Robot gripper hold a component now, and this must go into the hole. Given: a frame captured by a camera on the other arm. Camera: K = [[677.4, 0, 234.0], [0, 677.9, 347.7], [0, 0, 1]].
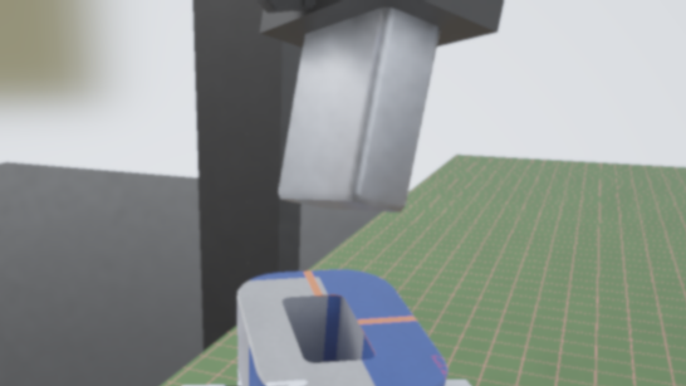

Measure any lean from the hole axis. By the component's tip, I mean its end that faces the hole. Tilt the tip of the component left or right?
Right
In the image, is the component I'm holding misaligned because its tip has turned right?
No
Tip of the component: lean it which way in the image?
Right
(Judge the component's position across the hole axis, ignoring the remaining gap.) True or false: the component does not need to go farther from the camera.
True
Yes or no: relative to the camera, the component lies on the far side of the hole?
Yes
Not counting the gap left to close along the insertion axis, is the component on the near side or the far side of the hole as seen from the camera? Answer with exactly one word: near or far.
far
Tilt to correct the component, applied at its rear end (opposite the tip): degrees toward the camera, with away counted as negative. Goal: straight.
24°
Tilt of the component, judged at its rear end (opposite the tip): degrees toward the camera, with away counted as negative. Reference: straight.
-24°
